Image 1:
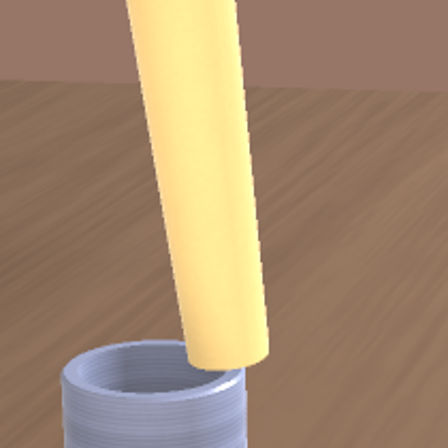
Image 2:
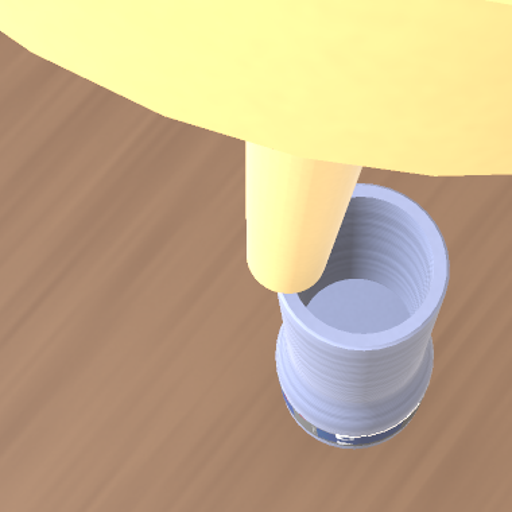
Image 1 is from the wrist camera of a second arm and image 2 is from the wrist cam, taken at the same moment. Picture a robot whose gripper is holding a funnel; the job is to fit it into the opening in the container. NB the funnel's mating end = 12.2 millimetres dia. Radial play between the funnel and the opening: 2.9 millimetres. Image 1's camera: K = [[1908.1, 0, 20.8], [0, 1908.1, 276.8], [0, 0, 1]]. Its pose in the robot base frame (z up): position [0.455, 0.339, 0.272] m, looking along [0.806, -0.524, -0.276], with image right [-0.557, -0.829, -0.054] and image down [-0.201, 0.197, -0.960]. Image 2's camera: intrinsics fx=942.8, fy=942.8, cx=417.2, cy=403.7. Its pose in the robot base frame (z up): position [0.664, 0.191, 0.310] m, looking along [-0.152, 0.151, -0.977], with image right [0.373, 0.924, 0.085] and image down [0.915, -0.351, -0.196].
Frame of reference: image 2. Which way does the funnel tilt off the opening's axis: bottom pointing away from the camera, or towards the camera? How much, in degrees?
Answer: Towards, 1 deg
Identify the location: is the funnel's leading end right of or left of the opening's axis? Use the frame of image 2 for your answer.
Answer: Left
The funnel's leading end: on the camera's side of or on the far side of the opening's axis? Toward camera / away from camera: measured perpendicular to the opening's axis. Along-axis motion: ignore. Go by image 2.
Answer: Far side
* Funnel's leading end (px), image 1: (228, 354)
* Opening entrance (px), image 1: (152, 367)
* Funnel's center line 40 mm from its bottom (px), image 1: (184, 29)
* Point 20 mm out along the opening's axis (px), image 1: (146, 205)
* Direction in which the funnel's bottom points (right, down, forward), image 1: [0.16, 0.93, 0.32]
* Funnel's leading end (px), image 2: (286, 256)
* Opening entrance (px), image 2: (362, 264)
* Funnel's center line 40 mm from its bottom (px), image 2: (318, 76)
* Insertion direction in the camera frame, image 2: [-0.08, 0.20, 0.98]
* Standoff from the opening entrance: 0.7 mm
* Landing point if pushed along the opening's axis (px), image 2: (286, 258)
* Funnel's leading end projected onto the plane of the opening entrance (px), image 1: (228, 360)
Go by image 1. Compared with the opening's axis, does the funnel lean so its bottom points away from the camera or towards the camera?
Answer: Away
